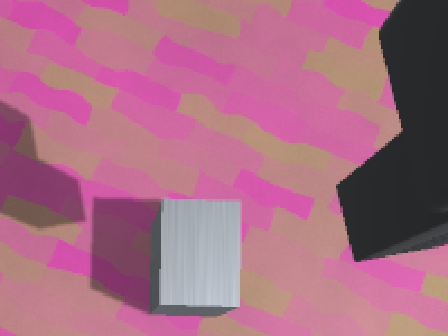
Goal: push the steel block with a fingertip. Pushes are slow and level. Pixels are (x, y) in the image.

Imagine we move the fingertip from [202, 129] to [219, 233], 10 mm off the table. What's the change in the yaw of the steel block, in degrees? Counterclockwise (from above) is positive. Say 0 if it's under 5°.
-12
